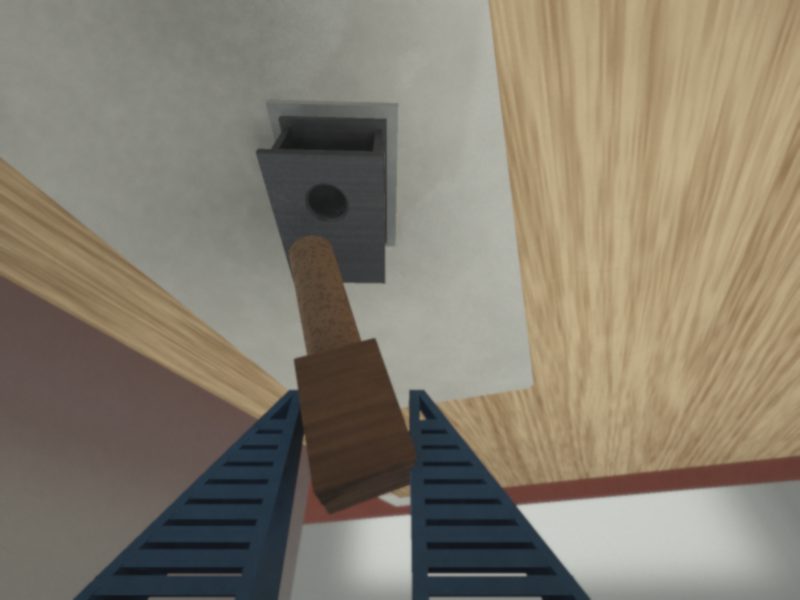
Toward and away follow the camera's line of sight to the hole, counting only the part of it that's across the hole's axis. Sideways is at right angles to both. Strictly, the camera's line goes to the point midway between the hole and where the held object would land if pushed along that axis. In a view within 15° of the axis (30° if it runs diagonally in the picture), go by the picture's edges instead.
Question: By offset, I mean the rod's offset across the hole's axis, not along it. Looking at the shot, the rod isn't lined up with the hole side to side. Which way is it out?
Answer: Left
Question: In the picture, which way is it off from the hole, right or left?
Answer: left
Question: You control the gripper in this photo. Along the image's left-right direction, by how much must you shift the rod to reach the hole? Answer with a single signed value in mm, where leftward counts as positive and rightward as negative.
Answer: -0.8 mm
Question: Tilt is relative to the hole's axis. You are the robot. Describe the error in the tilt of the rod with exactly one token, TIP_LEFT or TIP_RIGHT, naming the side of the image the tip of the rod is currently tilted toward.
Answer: TIP_LEFT
